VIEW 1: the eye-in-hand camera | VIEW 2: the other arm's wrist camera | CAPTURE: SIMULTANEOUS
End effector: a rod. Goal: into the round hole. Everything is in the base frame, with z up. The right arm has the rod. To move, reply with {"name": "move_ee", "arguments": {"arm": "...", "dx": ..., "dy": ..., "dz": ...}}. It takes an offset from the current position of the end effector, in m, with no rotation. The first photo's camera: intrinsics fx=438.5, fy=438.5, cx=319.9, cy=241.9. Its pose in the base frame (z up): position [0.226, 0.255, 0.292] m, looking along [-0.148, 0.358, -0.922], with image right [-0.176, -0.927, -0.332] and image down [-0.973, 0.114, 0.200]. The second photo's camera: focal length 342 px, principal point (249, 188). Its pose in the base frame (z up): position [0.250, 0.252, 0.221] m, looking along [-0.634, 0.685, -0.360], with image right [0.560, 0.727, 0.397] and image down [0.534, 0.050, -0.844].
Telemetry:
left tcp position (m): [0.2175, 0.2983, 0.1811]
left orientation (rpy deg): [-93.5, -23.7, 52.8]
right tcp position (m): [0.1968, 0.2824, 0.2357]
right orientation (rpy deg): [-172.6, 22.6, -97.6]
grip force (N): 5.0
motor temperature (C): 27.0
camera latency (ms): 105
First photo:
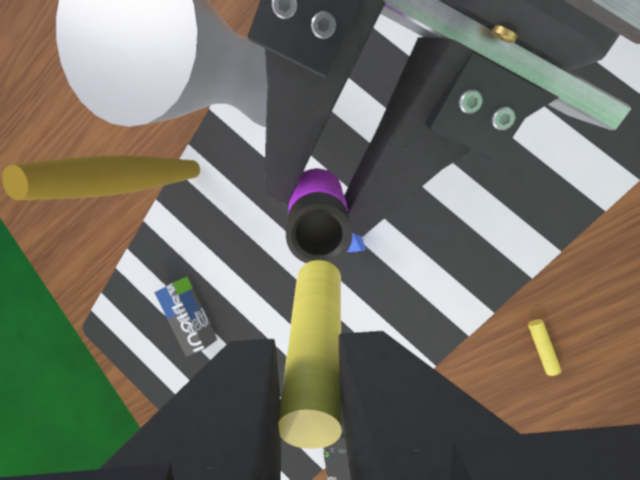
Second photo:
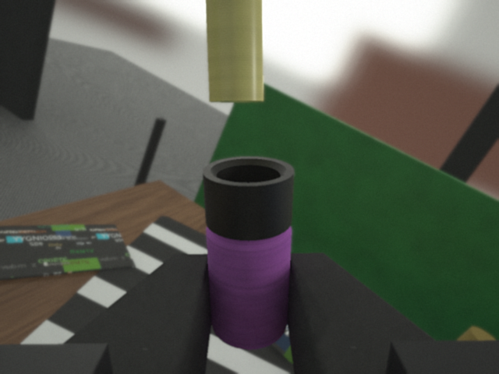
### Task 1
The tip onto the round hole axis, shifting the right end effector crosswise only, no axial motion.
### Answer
{"name": "move_ee", "arguments": {"arm": "right", "dx": 0.0047, "dy": -0.0015, "dz": 0.0009}}

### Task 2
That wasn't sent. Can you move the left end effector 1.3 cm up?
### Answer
{"name": "move_ee", "arguments": {"arm": "left", "dx": 0.0000, "dy": 0.0000, "dz": 0.0130}}

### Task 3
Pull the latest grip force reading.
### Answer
5.0 N
